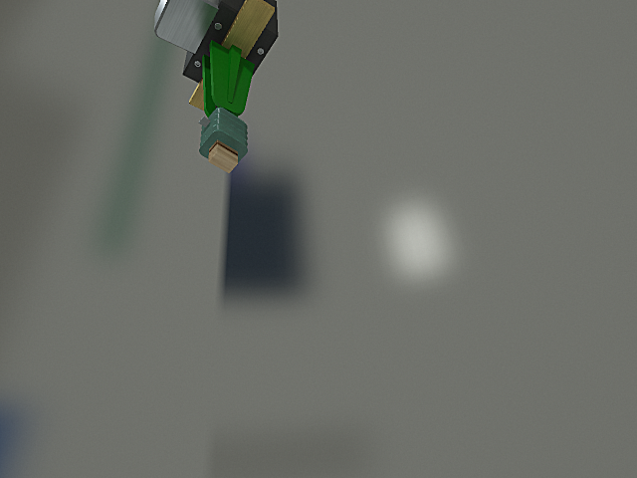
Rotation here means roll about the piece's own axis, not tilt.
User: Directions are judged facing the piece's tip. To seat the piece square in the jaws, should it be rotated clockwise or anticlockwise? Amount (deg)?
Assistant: Anticlockwise, 7°
